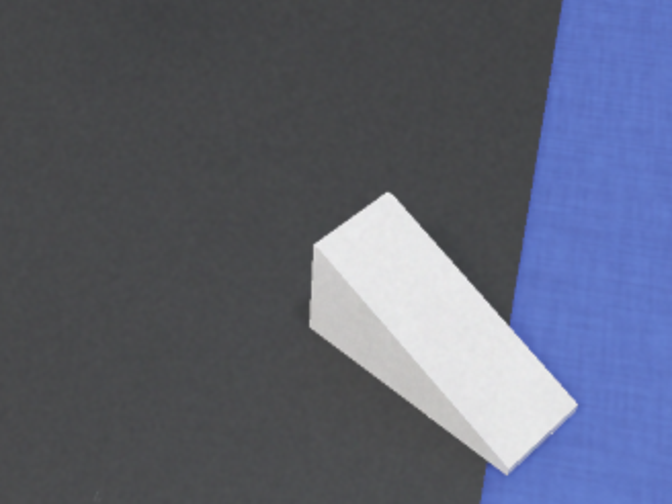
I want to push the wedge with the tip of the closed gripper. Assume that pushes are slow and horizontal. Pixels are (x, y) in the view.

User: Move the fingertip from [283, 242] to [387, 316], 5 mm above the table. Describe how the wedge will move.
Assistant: It slides along with almost no turn.

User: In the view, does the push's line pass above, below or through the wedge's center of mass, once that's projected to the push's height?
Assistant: Through it

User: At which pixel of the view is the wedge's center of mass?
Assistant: [415, 321]
